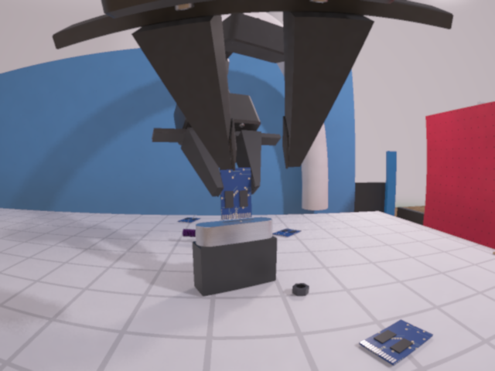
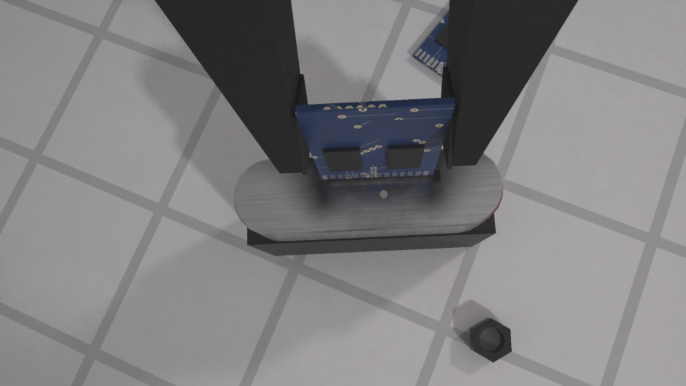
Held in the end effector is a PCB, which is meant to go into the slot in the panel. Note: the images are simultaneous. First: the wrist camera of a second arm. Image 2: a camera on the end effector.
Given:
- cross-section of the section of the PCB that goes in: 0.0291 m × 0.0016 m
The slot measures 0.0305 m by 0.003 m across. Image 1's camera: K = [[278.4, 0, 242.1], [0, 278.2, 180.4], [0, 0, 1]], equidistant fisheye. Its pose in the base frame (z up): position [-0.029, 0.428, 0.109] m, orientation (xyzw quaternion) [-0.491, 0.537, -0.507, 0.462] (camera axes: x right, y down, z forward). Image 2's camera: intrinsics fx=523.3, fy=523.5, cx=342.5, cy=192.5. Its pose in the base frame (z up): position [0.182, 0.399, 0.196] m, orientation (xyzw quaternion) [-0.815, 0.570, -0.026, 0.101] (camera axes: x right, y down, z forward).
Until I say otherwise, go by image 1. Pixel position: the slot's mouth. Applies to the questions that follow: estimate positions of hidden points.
(238, 220)
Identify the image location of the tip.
(236, 218)
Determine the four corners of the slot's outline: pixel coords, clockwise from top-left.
(222, 221), (252, 218), (254, 219), (223, 222)
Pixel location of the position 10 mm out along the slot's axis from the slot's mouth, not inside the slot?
(238, 209)
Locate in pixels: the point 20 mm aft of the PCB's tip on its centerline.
(236, 195)
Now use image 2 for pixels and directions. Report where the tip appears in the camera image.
(376, 174)
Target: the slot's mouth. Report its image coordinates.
(382, 178)
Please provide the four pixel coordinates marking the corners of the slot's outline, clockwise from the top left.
(325, 176), (440, 169), (440, 180), (325, 187)
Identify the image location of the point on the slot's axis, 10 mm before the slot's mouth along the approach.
(382, 169)
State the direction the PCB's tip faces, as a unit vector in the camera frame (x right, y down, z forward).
[0.07, 0.25, 0.96]
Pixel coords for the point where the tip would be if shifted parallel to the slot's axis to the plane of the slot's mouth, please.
(376, 176)
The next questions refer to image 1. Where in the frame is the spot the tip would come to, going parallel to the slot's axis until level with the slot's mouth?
(236, 220)
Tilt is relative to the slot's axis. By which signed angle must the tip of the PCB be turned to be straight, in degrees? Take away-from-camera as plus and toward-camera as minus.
+3.0°
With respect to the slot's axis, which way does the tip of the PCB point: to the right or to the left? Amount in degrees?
right, 1.5°
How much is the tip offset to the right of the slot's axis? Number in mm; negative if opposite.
-1.7
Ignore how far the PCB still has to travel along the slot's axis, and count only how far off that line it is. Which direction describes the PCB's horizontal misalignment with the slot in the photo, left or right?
Left
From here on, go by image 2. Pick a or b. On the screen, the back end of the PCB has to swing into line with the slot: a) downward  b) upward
a
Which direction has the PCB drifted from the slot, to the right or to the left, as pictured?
It has drifted to the left.
